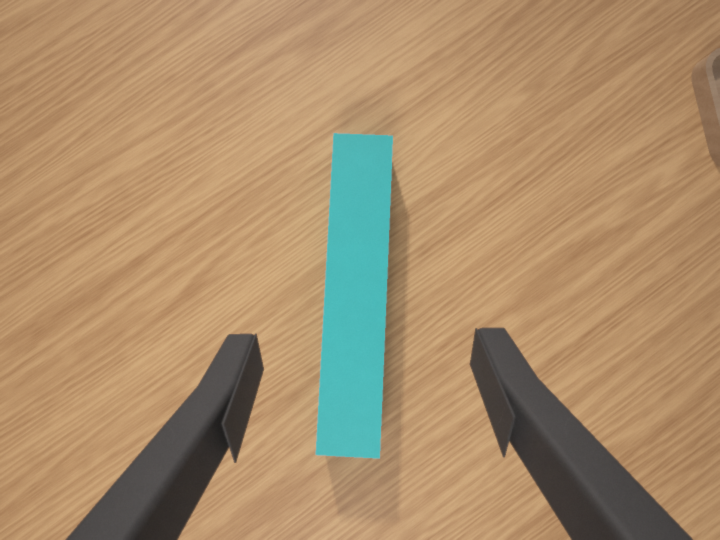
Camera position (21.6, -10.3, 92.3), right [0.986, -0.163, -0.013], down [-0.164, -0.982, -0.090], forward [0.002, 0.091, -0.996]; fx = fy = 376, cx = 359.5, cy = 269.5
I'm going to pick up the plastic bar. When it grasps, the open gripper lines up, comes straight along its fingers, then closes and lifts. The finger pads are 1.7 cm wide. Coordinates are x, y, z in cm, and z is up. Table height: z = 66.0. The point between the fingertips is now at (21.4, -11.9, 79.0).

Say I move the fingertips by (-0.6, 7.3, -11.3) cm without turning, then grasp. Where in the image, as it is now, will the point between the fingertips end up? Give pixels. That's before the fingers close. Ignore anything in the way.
(337, 220)

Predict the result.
It's held firmly, and lifts cleanly.

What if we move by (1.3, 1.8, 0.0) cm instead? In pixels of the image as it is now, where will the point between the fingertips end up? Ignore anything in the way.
(394, 291)

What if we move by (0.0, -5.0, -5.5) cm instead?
(382, 438)
